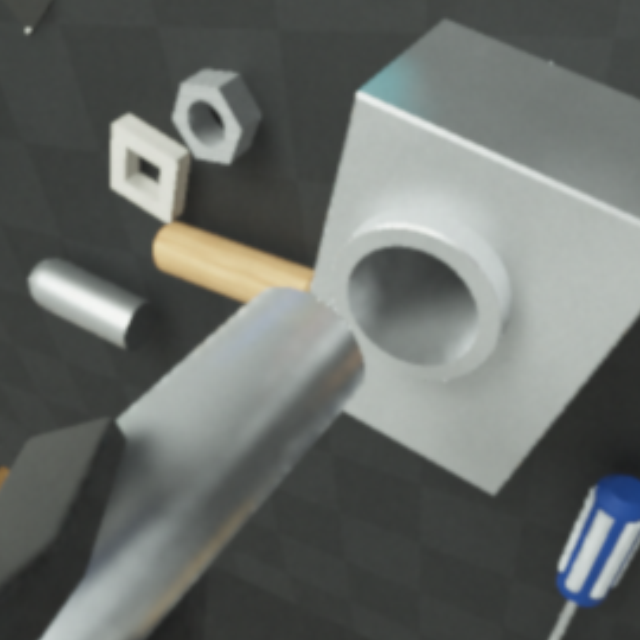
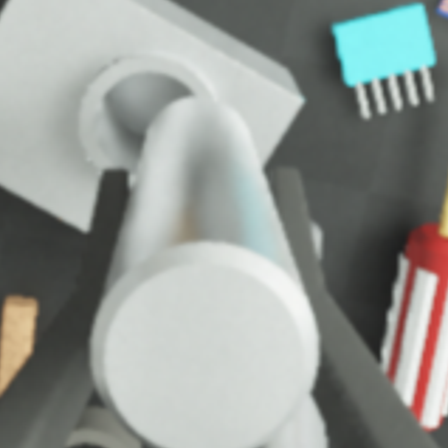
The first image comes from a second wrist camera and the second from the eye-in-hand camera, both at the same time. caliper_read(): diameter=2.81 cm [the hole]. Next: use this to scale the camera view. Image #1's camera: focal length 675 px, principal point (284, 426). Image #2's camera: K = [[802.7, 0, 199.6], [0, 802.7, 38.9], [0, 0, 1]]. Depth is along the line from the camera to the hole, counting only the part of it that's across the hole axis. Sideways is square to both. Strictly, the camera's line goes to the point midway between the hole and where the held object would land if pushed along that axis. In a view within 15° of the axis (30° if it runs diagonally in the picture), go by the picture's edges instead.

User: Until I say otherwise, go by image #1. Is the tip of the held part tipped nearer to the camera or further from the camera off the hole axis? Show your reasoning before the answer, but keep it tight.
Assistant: If it were straight, the held part would be seen about 49° from end-on
It's seen about 52° from end-on
Its back end leans 52 - 49 = 3° further from the camera, so its tip points nearer to the camera
Final answer: nearer

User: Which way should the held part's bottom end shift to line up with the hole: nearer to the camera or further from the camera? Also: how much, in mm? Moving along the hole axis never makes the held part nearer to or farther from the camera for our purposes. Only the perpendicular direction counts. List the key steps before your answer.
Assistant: Image #1: tip at (310, 341), hole at (409, 309)
Image #2: tip at (197, 148), hole at (149, 125)
Let g be the gap along the axis, d the offset away from image #1's camera, and s the offset to the right in image #1
s ≈ -10.6 mm
In image #1 it looks 13.6 mm out along the axis: 0.67 g + 0.74 d + 0.04 s = 13.6
In image #2 it looks 11.3 mm across the axis (right is positive): -0.85 d - 0.52 s = 11.3
Solving: g = 28.5 mm, d = -6.8 mm
Final answer: further, 6.8 mm
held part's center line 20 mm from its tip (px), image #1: (236, 416)
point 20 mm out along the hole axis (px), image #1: (364, 370)
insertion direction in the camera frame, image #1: [0.51, -0.65, 0.56]
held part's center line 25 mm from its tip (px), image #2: (198, 177)
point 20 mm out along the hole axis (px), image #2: (144, 149)
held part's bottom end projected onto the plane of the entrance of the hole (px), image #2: (198, 114)
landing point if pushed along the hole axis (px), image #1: (383, 254)

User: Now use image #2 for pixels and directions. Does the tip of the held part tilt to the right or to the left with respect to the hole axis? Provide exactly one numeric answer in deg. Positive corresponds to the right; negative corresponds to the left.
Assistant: 0
